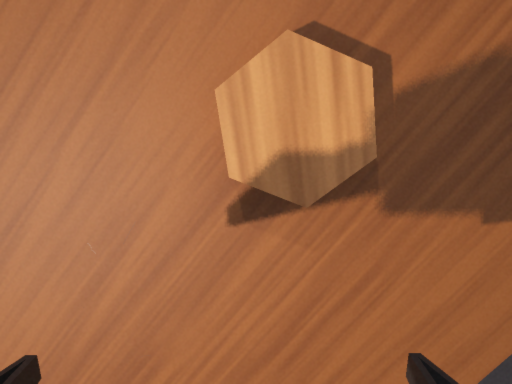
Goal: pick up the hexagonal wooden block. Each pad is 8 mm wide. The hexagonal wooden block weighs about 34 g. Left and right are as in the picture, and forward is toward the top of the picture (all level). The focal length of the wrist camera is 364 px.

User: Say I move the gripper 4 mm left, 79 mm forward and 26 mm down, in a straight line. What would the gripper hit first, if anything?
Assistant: Nothing
